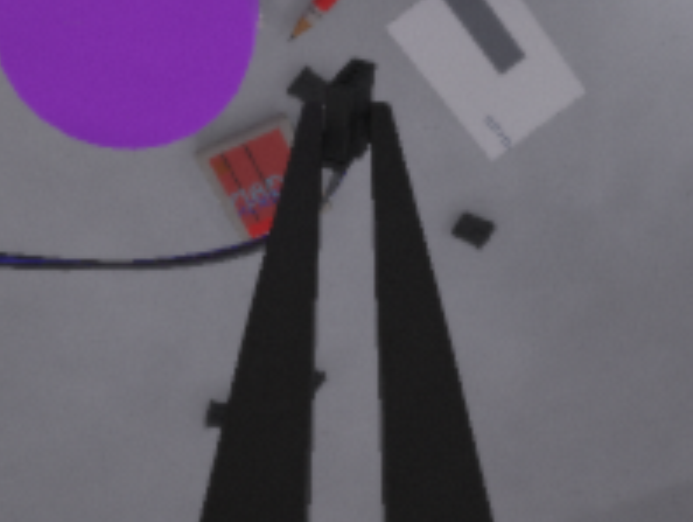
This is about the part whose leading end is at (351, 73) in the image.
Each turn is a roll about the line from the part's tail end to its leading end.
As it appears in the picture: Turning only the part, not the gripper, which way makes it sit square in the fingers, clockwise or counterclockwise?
counterclockwise
